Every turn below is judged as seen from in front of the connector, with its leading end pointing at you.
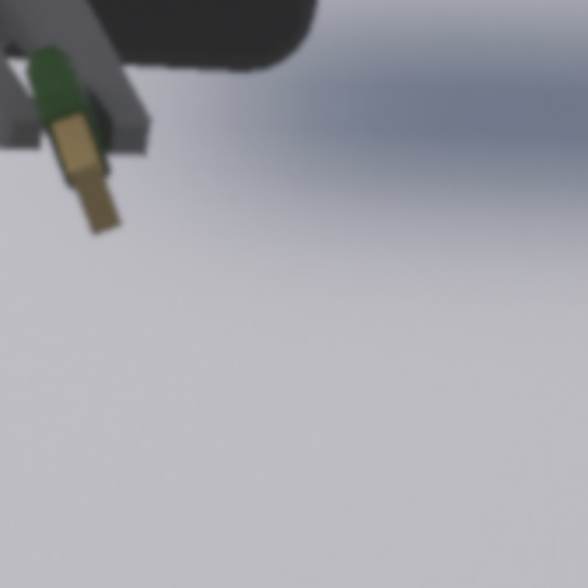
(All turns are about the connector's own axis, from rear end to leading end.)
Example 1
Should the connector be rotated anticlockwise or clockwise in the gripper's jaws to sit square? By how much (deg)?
clockwise, 28°
